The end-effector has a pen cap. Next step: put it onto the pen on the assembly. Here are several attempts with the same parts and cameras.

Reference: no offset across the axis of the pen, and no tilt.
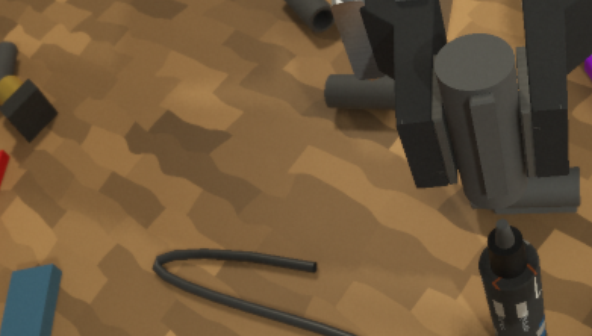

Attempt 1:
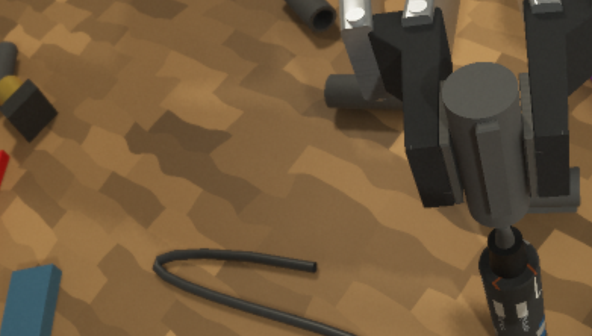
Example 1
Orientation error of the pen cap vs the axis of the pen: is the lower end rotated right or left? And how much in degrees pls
0 deg

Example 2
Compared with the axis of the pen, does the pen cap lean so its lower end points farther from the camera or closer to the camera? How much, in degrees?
0 deg

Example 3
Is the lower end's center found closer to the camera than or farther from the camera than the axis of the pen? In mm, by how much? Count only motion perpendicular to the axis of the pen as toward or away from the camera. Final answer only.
0.0 mm
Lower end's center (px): [498, 202]
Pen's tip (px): [502, 224]
